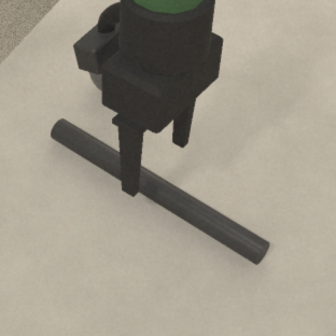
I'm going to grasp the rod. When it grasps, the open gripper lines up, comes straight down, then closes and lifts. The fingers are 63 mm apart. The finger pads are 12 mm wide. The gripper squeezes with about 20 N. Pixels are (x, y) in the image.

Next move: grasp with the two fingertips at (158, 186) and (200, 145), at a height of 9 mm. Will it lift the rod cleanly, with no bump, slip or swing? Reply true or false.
false
